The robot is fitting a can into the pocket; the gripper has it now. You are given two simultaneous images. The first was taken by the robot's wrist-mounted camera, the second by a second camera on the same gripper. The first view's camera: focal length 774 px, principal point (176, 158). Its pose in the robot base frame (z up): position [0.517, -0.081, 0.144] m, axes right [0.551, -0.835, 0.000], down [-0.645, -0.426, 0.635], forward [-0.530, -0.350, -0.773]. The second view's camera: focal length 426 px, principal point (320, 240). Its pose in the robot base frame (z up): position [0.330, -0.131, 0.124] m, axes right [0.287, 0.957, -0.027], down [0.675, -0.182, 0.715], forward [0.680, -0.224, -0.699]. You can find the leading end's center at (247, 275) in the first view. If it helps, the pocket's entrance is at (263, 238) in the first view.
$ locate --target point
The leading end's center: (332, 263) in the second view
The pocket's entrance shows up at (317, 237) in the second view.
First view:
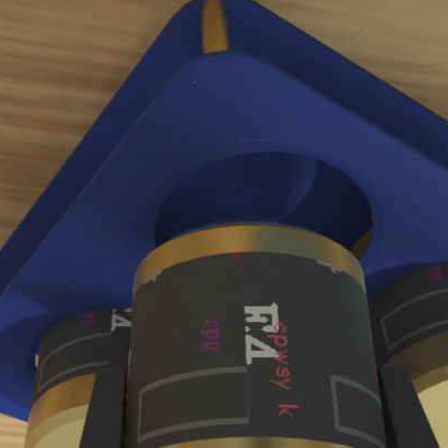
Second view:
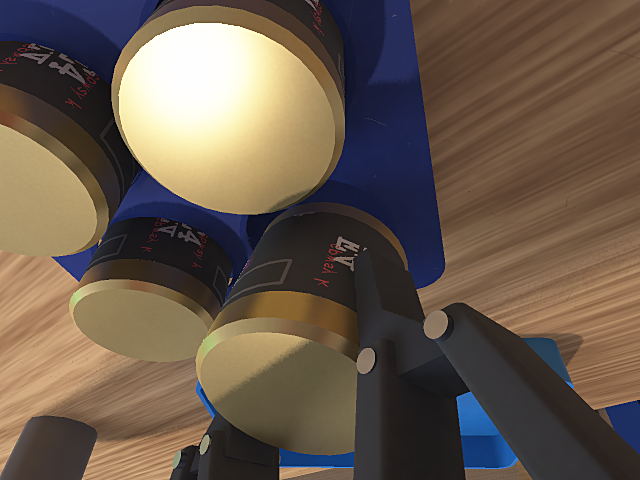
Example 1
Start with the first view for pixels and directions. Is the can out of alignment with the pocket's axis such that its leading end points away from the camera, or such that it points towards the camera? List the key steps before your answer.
Leading end at (247, 275)
30 mm back along its center line: (252, 423)
If it were straight, that would be at (259, 404)
The difference has a component of 23.3 px away from the camera
At about 3.16 px/mm, that's 23.3 / 3.16 = 7.4 mm
Its back end leans asin(7.4 / 30) = 14° that way, so its leading end points towards the camera
So: towards
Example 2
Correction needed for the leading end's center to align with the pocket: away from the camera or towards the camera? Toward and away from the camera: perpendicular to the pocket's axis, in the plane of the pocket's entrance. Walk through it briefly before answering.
The first view: leading end at (247, 275), pocket at (263, 238)
The second view: leading end at (332, 263), pocket at (317, 237)
Let g be the gap along the axis, d the offset away from the first view's camera, and s the offset to the right in the first view
s ≈ -4.2 mm
In the first view it looks 7.0 mm out along the axis: 0.72 g + 0.7 d + 0.01 s = 7.0
In the second view it looks 7.8 mm out along the axis: 0.71 g - 0.35 d + 0.61 s = 7.8
Solving: g = 13.0 mm, d = -3.3 mm
So: away
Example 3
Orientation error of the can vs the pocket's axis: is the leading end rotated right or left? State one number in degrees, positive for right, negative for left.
3
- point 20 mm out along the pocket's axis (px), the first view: (272, 310)
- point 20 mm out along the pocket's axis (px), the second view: (315, 285)
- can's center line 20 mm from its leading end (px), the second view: (319, 308)
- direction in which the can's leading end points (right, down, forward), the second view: [0.21, -0.56, 0.80]
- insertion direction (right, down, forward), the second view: [0.03, -0.71, 0.70]
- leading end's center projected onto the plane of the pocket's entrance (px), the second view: (332, 234)
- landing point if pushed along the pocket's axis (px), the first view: (242, 230)
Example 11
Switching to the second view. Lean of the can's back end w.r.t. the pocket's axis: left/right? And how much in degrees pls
10° left
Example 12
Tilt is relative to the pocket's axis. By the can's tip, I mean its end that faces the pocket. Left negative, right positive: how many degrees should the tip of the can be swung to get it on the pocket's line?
-10°
